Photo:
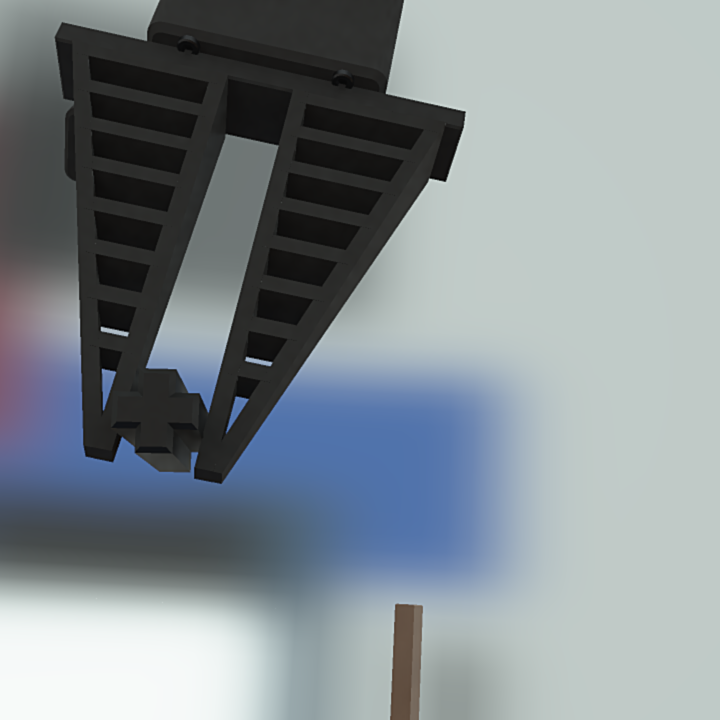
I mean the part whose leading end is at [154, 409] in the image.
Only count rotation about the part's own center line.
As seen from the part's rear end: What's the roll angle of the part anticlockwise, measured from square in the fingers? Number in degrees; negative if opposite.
-10
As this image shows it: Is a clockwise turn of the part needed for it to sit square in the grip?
yes
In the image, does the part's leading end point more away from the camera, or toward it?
toward
